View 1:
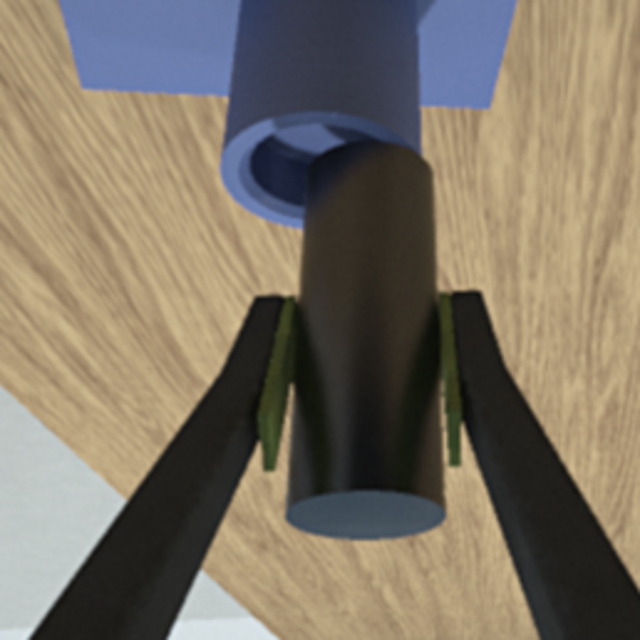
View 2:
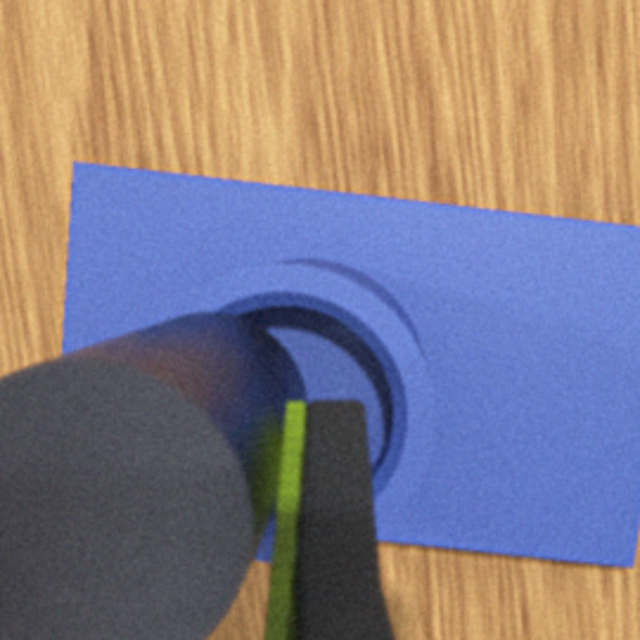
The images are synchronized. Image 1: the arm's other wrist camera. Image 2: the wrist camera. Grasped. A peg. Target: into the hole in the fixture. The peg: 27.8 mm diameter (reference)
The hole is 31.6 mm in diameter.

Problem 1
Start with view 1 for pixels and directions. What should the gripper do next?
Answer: Shift the peg 10.3 mm to the left. Then push it straight in.
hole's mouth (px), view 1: (322, 176)
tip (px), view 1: (370, 179)
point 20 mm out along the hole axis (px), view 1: (318, 256)
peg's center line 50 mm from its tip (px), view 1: (367, 400)
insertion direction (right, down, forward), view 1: [-0.02, -0.79, 0.61]
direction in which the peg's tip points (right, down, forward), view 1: [-0.02, -0.80, 0.60]
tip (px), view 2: (211, 409)
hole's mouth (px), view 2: (283, 417)
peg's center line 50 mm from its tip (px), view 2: (138, 476)
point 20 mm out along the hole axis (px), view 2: (269, 440)
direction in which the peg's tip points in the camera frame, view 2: [-0.01, -0.18, 0.98]
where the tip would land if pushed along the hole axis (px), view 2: (211, 409)
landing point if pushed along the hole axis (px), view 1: (370, 178)

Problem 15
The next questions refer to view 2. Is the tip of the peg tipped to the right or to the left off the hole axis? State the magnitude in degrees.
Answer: 0°
